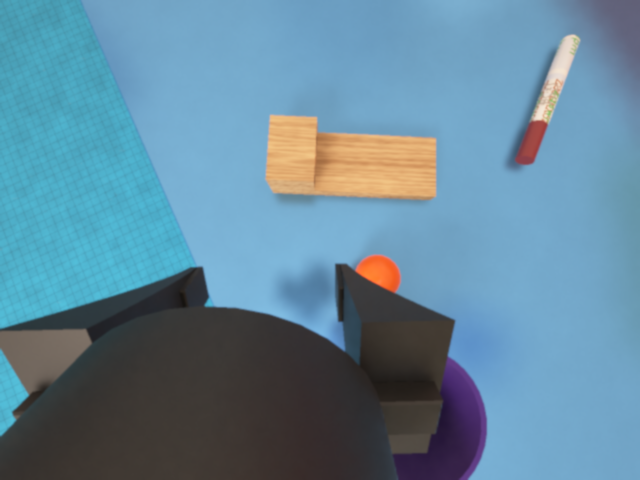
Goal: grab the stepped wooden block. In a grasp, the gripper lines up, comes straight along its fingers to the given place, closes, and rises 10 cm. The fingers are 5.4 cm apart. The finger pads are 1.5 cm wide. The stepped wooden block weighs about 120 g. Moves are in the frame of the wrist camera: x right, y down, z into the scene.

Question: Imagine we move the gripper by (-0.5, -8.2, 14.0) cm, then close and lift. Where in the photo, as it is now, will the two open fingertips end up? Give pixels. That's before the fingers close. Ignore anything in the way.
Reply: (262, 169) and (321, 168)

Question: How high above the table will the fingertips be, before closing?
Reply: 2.6 cm

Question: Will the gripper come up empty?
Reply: No.

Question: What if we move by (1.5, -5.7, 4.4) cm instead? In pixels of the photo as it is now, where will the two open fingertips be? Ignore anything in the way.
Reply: (263, 171) and (357, 169)

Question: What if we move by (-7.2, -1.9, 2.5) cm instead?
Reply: (84, 237) and (191, 234)

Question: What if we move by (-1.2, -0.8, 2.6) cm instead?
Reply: (202, 259) and (307, 256)

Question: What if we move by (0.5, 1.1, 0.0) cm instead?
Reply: (219, 308) and (347, 305)
